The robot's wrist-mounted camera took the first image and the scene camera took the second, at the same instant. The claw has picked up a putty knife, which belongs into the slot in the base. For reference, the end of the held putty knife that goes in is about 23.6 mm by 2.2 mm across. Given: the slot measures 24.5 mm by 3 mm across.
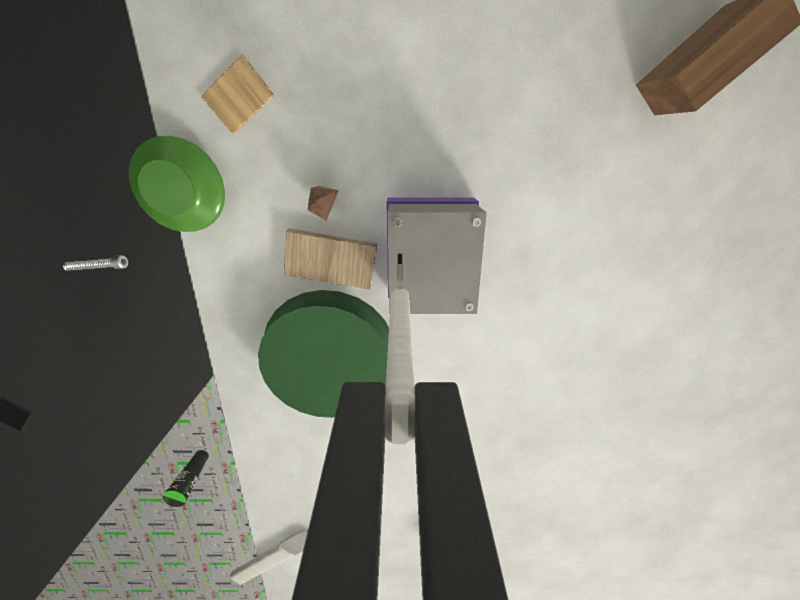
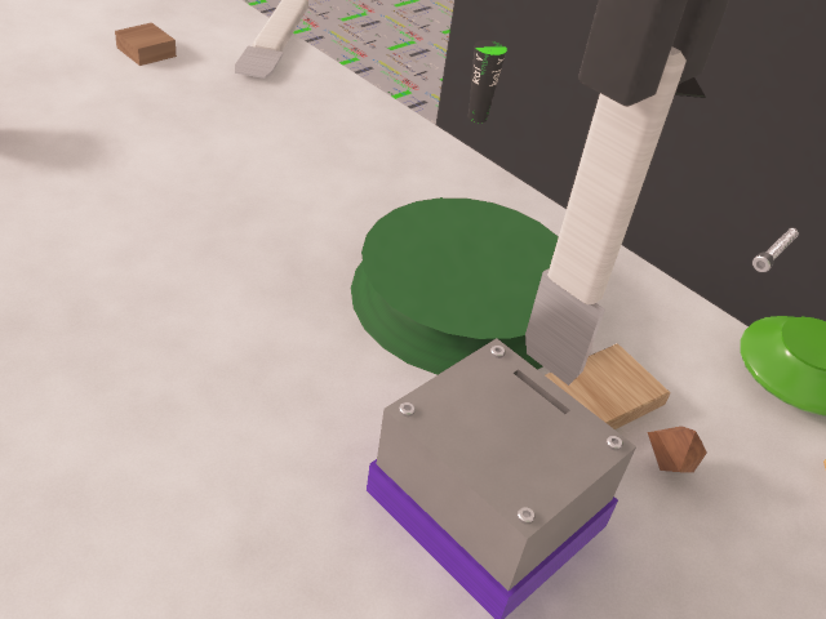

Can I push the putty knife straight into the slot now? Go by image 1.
Yes. It's lined up and straight, so guide it straight in.
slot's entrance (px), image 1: (399, 272)
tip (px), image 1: (399, 279)
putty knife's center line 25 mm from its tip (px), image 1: (399, 296)
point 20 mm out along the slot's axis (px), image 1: (399, 284)
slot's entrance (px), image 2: (541, 391)
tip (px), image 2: (548, 368)
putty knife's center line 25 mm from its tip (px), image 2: (565, 315)
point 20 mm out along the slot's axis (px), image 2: (554, 351)
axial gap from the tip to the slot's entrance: 12 mm
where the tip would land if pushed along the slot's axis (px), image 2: (541, 391)
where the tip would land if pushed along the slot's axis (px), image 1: (399, 272)
